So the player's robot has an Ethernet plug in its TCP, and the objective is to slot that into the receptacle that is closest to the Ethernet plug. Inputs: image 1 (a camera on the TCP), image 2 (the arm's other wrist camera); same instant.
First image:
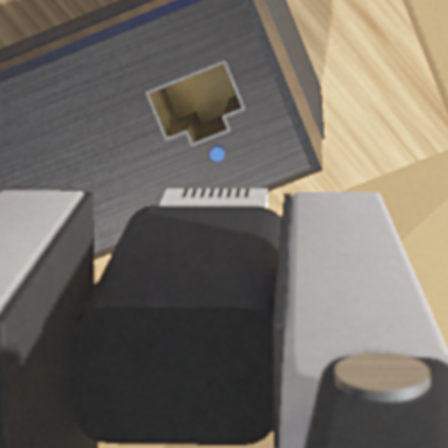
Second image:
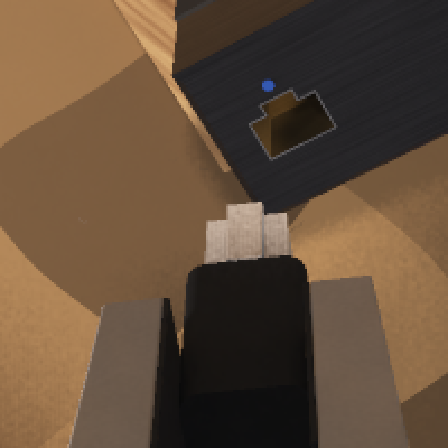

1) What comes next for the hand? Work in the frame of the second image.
Turn the Ethernet plug 21.8° counterclockwise, as seen from its rear end. Move the Ethernet plug 7.1 mm right and 4.6 mm to the far side. Then push it straight in.
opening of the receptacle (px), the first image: (195, 100)
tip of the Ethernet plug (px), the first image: (217, 216)
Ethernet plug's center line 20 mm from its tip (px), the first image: (202, 274)
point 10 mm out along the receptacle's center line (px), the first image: (188, 113)
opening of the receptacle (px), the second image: (292, 125)
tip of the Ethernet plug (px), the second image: (249, 235)
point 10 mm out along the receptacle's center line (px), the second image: (293, 153)
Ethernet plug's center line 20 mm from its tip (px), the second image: (249, 312)
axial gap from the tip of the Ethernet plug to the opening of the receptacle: 43.5 mm
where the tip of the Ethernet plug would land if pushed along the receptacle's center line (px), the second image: (250, 102)
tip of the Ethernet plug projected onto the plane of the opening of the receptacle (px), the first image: (239, 135)
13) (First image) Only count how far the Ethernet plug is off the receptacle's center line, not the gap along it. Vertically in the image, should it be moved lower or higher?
Higher
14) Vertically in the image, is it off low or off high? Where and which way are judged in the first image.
Low
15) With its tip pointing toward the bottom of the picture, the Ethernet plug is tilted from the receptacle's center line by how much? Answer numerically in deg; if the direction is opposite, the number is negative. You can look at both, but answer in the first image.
0.0
